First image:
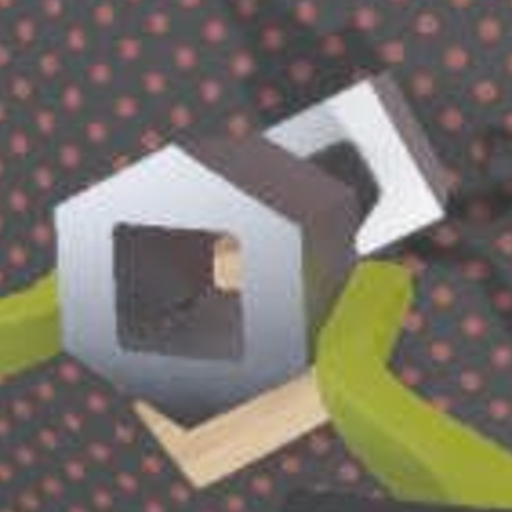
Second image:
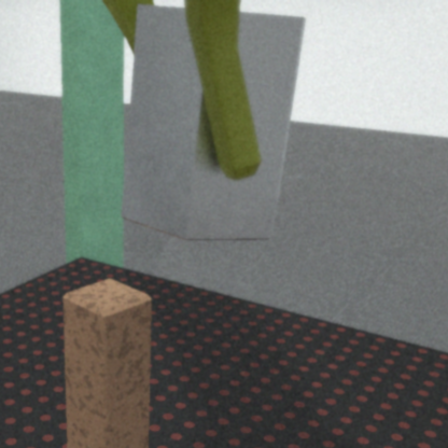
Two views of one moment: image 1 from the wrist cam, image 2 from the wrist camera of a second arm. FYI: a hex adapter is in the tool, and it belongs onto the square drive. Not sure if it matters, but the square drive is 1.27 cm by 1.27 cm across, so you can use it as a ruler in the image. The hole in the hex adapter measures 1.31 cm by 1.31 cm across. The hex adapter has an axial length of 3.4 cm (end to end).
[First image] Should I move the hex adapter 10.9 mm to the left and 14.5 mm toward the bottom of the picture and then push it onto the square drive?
No. Tilt the hex adapter's back end 4 degrees toward the bottom of the picture, pivoting on its leading end. Turn it 27 degrees anticlockwise, as seen from its back end. Then make that move, and slide it straight on.
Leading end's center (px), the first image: x=262, y=242
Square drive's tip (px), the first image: x=221, y=302
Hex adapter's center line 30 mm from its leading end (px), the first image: x=189, y=285
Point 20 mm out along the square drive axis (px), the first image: x=180, y=343
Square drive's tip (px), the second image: x=107, y=293
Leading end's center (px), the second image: x=200, y=218
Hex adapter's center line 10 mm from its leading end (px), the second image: x=207, y=161
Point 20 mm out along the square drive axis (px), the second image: x=106, y=193
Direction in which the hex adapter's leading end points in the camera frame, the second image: [-0.07, 0.94, 0.33]
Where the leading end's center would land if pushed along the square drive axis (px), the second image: x=196, y=309
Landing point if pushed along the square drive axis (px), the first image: x=290, y=215

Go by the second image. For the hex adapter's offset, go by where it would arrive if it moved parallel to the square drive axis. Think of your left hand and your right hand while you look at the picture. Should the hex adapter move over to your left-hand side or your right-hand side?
It should move over to the left-hand side.

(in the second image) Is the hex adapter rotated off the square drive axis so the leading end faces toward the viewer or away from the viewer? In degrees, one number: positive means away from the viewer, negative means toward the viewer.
-2

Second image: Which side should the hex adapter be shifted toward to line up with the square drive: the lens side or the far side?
the far side

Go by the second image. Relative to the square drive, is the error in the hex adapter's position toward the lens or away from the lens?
Toward the lens
